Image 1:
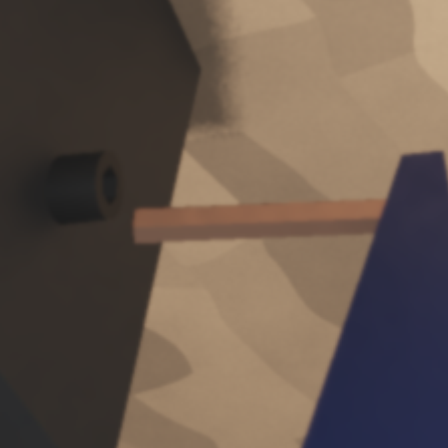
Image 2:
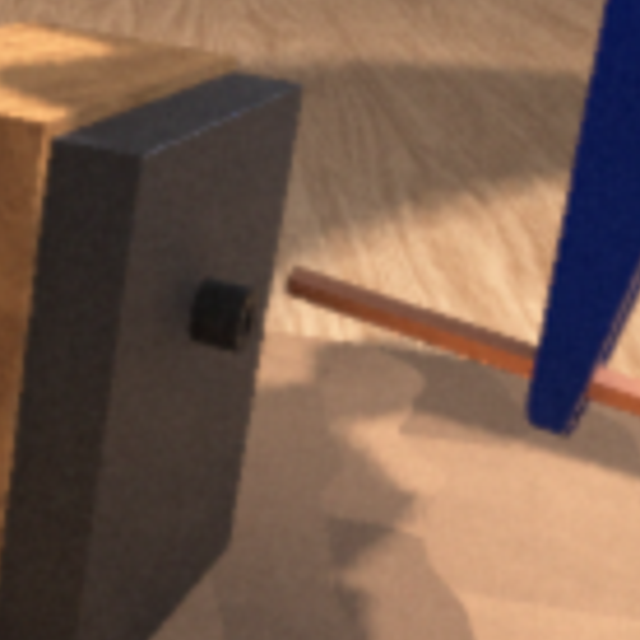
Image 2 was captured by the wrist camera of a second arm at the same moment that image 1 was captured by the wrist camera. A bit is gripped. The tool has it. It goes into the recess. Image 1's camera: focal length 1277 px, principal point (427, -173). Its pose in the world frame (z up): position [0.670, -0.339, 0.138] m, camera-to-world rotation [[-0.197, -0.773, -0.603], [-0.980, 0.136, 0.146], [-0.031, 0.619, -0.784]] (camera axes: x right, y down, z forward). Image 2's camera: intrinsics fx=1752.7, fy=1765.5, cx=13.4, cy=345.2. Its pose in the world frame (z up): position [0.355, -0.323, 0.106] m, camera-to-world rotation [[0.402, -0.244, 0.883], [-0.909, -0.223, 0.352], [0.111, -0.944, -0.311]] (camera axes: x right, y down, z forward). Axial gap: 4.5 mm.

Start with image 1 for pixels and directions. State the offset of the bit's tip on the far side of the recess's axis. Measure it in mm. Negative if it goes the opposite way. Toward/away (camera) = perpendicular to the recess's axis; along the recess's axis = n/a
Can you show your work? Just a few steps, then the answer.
Image 1: tip at (135, 225), recess at (109, 185)
Image 2: tip at (292, 280), recess at (248, 321)
Let g be the gap along the axis, d the offset away from image 1's camera, and s the offset downward in image 1
s ≈ 4.8 mm
In image 1 it looks 2.6 mm out along the axis: 0.92 g + 0.4 d - 0.01 s = 2.6
In image 2 it looks -5.7 mm across the axis (down is positive): 0.81 d - 0.59 s = -5.7
Solving: g = 4.4 mm, d = -3.5 mm
Answer: -3.5
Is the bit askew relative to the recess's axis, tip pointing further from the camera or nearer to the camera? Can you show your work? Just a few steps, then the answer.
If it were straight, the bit would be seen about 67° from end-on
It's seen about 77° from end-on
Its rear end leans 77 - 67 = 10° further from the camera, so its tip points nearer to the camera
Answer: Nearer
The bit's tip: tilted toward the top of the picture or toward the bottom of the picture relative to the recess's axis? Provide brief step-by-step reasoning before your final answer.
Tip at (135, 225)
20 mm back along its center line: (309, 218)
If it were straight, that would be at (303, 209)
The difference has a component of 10.4 px toward the bottom of the picture
At about 9.19 px/mm, that's 10.4 / 9.19 = 1.1 mm
Its rear end leans asin(1.1 / 20) = 3° that way, so its tip points toward the top of the picture
Answer: Up
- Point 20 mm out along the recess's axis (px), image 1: (272, 168)
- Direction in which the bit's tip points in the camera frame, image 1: [-1.00, 0.04, -0.01]
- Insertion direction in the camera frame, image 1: [-0.98, 0.14, 0.15]
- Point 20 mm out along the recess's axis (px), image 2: (412, 358)
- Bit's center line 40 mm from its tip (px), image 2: (625, 393)
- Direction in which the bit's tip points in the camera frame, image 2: [-0.82, -0.32, 0.48]
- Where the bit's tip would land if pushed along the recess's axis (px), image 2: (255, 272)
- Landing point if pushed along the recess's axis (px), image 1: (98, 229)
